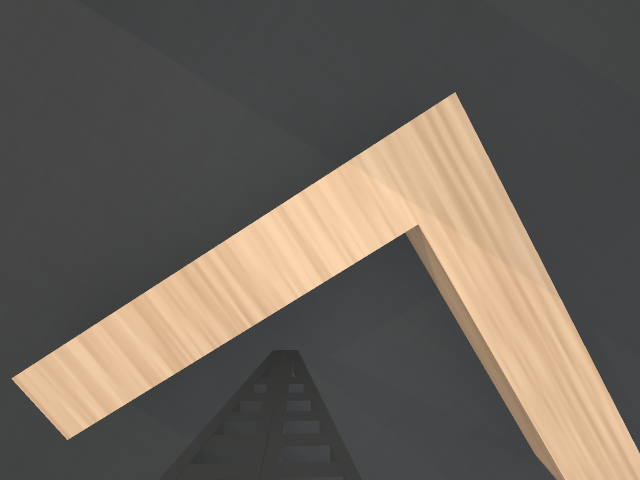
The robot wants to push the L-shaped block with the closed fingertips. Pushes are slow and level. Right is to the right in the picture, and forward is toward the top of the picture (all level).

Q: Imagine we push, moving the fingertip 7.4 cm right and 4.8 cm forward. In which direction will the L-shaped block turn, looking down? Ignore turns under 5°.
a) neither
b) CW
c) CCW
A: a

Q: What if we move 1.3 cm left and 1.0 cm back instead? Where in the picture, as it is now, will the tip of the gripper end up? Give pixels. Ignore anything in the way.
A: [247, 382]

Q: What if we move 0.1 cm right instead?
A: [287, 355]
